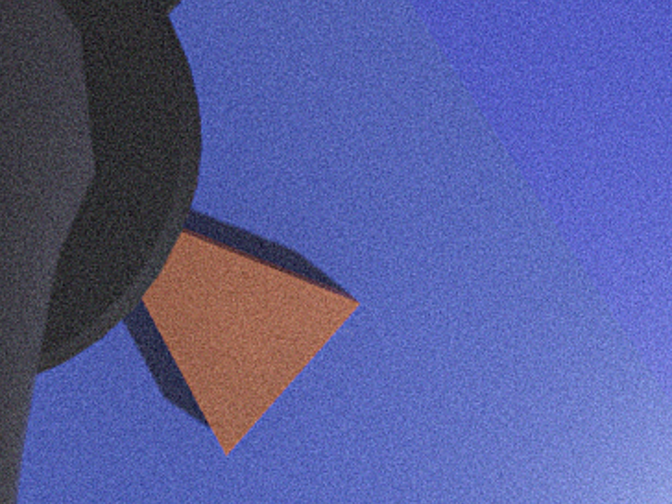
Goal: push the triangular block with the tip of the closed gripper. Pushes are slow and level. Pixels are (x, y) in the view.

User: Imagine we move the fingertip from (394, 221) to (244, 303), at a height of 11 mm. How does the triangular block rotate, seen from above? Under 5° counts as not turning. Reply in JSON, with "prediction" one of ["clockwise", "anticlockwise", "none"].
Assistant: {"prediction": "clockwise"}
